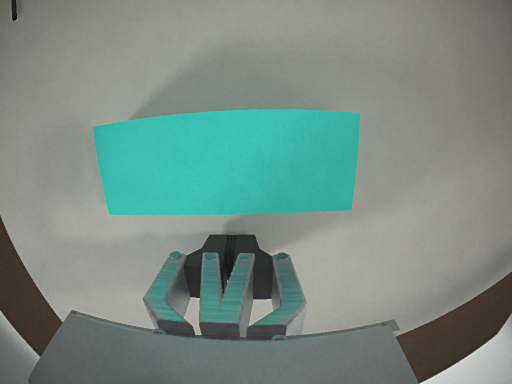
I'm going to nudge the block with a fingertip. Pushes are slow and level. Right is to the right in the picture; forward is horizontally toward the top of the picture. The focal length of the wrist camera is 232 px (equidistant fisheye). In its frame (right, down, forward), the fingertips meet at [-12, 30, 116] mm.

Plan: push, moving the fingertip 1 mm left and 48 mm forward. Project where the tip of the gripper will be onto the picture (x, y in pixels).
[226, 157]

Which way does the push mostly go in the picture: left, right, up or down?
up

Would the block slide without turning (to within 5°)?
Yes.

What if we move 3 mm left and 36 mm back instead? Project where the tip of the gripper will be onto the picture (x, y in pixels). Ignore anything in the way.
[231, 298]

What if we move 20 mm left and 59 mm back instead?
[208, 320]

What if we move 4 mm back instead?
[233, 256]
